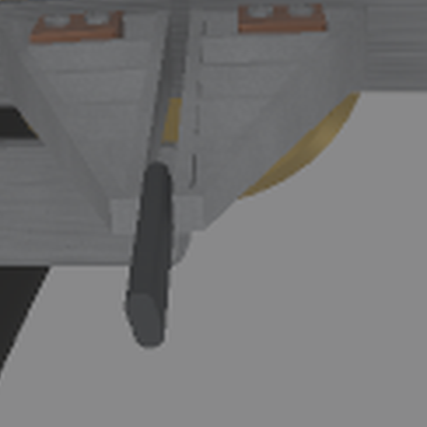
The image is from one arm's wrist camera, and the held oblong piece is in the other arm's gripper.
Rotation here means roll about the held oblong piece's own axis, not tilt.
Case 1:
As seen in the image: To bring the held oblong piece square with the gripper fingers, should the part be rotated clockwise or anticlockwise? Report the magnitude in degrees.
Clockwise, 13 degrees

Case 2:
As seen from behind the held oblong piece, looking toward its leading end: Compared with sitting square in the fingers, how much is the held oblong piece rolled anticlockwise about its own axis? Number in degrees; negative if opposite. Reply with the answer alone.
-13

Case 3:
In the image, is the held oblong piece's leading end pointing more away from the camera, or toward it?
Toward
